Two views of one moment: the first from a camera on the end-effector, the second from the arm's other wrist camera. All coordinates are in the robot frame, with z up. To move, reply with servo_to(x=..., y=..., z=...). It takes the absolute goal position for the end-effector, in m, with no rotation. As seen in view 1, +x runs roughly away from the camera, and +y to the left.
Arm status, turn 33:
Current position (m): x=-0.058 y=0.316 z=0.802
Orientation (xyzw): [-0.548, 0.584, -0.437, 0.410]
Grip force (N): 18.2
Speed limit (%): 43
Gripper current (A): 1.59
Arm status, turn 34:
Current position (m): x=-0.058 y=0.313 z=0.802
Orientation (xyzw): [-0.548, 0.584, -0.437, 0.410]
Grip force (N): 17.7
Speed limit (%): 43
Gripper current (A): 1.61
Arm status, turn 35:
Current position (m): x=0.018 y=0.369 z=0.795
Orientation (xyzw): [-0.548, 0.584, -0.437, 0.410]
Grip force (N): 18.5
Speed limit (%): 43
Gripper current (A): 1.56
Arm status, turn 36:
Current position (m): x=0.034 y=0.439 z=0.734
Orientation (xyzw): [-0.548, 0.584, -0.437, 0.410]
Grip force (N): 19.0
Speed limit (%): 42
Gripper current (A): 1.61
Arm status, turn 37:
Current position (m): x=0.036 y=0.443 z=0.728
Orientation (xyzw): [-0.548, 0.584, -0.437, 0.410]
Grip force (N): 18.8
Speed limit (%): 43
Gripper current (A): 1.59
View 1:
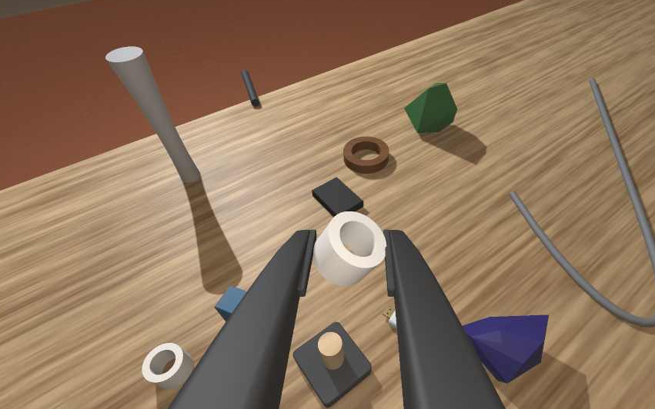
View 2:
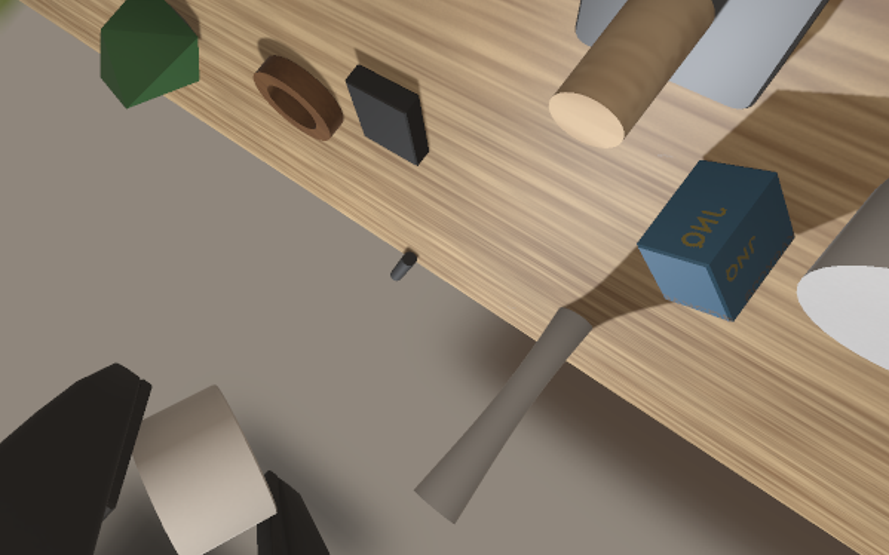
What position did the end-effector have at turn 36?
x=0.034 y=0.439 z=0.734
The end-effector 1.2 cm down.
servo_to(x=0.036, y=0.443, z=0.716)
